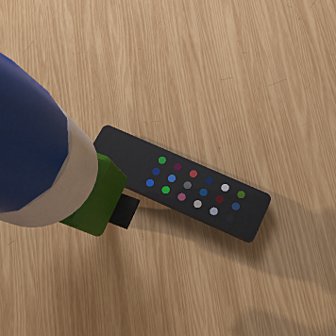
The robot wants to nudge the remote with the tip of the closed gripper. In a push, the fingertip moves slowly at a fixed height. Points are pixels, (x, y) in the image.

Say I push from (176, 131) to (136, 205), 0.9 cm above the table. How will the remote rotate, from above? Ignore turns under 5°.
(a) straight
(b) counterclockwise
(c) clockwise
b
